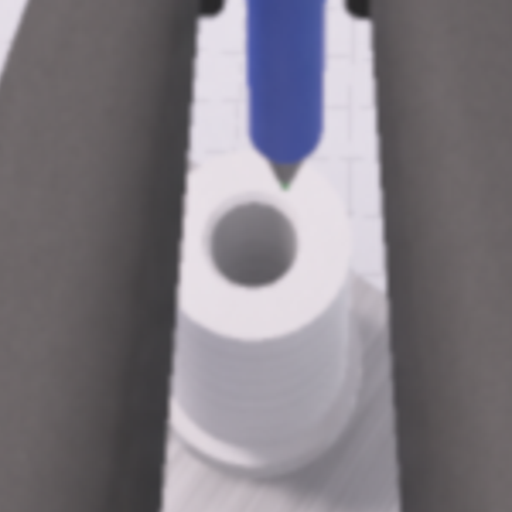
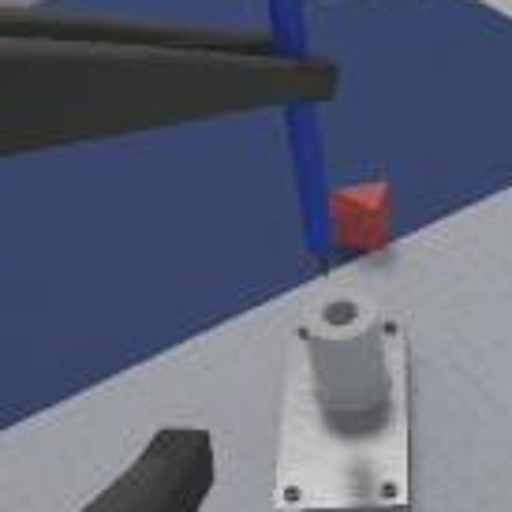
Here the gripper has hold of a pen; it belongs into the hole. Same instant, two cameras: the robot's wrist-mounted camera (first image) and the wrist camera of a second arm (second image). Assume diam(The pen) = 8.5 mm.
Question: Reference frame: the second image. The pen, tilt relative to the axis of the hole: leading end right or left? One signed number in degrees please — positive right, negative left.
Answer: 0
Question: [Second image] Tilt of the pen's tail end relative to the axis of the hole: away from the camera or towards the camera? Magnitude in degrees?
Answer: 0°
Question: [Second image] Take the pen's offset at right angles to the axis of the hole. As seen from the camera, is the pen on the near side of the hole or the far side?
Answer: near
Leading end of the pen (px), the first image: [285, 188]
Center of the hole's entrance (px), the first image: [253, 240]
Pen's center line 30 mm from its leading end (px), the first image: [285, 31]
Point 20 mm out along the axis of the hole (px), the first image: [252, 149]
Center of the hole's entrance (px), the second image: [340, 311]
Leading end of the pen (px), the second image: [326, 278]
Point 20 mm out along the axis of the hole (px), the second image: [332, 263]
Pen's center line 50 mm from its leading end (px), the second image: [304, 139]
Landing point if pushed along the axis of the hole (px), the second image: [334, 325]
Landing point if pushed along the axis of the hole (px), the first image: [285, 277]
